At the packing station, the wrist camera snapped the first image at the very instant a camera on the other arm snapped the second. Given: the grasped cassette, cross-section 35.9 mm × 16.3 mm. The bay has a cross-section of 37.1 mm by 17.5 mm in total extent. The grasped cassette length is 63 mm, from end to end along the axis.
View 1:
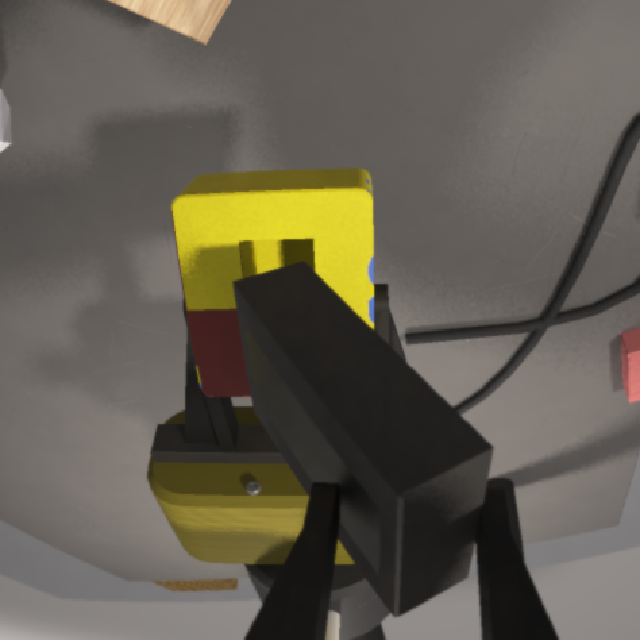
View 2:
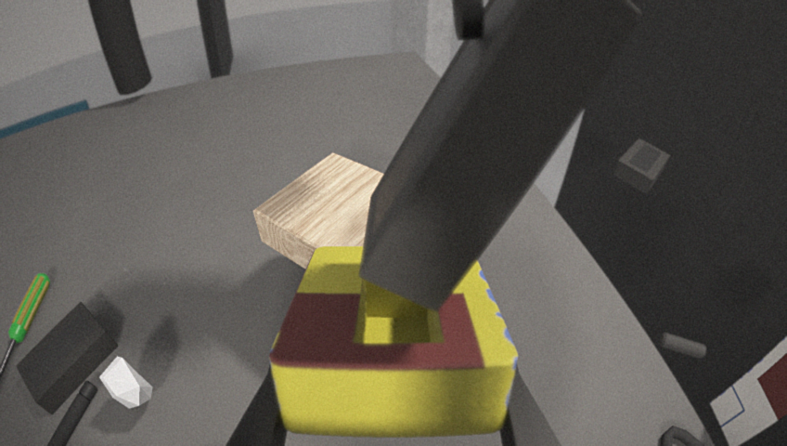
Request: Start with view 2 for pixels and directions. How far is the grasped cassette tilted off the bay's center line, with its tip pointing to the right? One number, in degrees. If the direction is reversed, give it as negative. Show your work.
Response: Tip at (397, 247)
50 mm back along its center line: (528, 42)
If it were straight, that would be at (398, 6)
The difference has a component of 127.8 px to the right
At about 5.21 px/mm, that's 127.8 / 5.21 = 24.5 mm
Its back end leans asin(24.5 / 50) = 29° that way, so its tip points to the left
So: -29
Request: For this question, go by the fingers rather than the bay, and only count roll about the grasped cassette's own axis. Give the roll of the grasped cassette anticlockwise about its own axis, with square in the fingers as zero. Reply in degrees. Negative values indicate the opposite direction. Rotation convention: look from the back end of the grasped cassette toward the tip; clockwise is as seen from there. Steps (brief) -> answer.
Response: Across its tip, its midline runs from (366, 231) to (427, 261)
Square in the fingers, that would run from (366, 232) to (427, 261)
So it's rolled about 1° clockwise
So: -1
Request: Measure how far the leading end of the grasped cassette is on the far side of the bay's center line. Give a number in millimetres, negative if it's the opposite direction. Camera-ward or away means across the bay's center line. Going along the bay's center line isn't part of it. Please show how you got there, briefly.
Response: View 2: tip at (397, 247), bay at (398, 295)
View 1: tip at (275, 338), bay at (281, 311)
Let g be the gap along the axis, d the offset away from view 2's camera, and s the offset to the right in view 2
s ≈ -0.1 mm
In view 2 it looks 10.5 mm out along the axis: 0.87 g + 0.49 d = 10.5
In view 1 it looks 6.3 mm out along the axis: 0.47 g - 0.85 d - 0.25 s = 6.3
Solving: g = 12.4 mm, d = -0.5 mm
So: -0.5
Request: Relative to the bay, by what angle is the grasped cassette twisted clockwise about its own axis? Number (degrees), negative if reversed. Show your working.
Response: Across its tip, its midline runs from (366, 231) to (427, 261)
Matched to the bay, that would run from (366, 231) to (427, 262)
So it's rolled about 1° anticlockwise
So: -1
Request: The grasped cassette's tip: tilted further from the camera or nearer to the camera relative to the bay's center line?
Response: further
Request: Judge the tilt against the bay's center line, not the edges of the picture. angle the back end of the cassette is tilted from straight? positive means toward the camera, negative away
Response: +7°
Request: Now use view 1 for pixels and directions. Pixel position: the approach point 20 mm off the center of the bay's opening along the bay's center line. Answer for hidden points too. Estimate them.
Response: (271, 354)
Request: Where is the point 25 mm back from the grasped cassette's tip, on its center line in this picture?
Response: (326, 404)
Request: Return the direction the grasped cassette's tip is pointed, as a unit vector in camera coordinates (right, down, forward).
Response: [-0.55, -0.49, 0.68]
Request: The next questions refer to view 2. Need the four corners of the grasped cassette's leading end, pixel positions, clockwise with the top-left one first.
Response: (371, 199), (423, 226), (433, 310), (360, 277)
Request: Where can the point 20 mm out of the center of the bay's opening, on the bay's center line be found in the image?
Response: (398, 212)
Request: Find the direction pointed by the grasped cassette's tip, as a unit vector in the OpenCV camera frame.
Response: [-0.49, 0.78, 0.39]
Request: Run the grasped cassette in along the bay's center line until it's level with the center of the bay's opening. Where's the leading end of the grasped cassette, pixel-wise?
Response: (397, 296)
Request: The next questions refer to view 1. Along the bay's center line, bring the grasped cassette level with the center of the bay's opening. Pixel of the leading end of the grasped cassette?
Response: (281, 313)
